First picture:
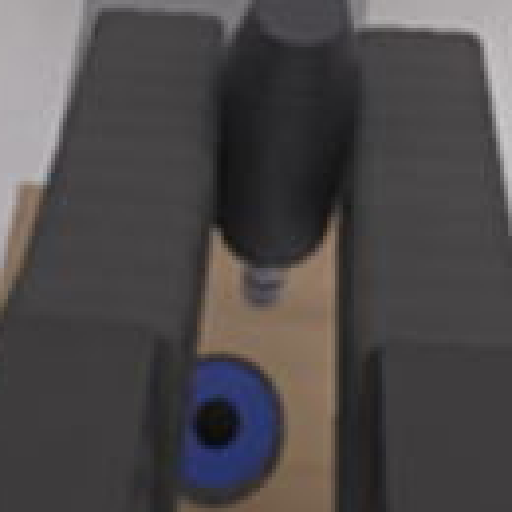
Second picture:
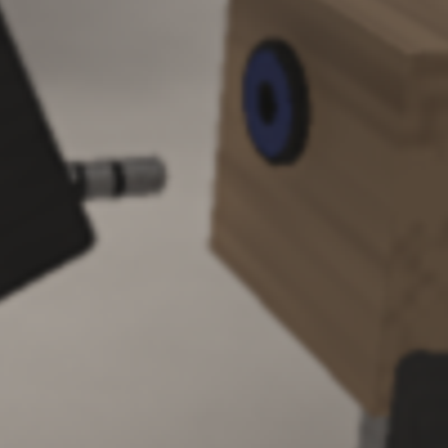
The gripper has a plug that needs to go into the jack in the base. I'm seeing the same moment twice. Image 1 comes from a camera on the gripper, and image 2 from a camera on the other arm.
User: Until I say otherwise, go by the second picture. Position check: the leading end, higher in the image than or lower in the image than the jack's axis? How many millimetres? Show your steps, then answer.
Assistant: Leading end at (161, 174), jack at (267, 103)
Gap along the axis ≈ 8.5 mm
Pushed straight in, it lands at (247, 166)
Its miss has a component of 61.2 px toward the bottom of the picture
Scale that way ≈ 11.24 px/mm
Offset = 61.2 / 11.24 = 5.4 mm
Answer: Lower, 5.4 mm

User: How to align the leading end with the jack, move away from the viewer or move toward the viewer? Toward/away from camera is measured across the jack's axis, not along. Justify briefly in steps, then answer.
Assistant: The second picture: leading end at (161, 174), jack at (267, 103)
The first picture: leading end at (262, 290), jack at (216, 423)
Let g be the gap along the axis, d the offset away from the second picture's camera, and s the offset downward in the second picture
s ≈ 5.4 mm
In the second picture it looks 10.0 mm out along the axis: 0.9 g + 0.44 d - 0.01 s = 10.0
In the first picture it looks 3.4 mm across the axis (right is positive): 0.94 d - 0.33 s = 3.4
Solving: g = 8.5 mm, d = 5.5 mm
Answer: Toward
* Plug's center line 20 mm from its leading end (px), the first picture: (278, 170)
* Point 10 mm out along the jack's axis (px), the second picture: (163, 111)
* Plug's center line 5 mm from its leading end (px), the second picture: (109, 179)
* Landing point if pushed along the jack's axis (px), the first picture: (258, 334)

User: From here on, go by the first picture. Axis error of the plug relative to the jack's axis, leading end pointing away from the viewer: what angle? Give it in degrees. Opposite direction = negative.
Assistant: 0
